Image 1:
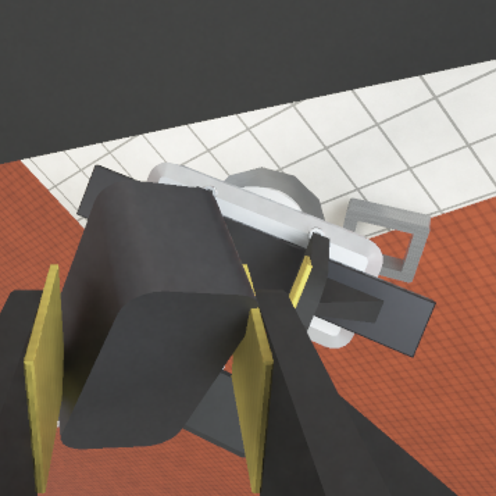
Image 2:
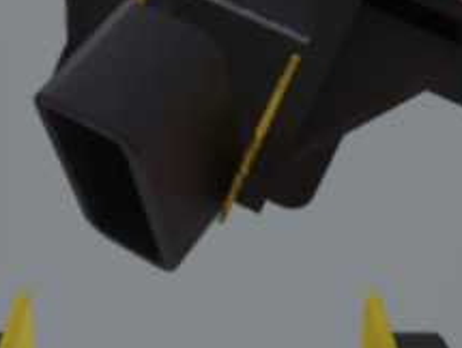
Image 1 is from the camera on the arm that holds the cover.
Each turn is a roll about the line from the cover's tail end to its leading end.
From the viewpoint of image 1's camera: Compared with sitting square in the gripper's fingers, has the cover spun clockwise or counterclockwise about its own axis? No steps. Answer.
Clockwise
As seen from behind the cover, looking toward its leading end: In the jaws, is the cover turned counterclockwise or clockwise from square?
Clockwise
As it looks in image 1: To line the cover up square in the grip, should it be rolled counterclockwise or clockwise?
Counterclockwise
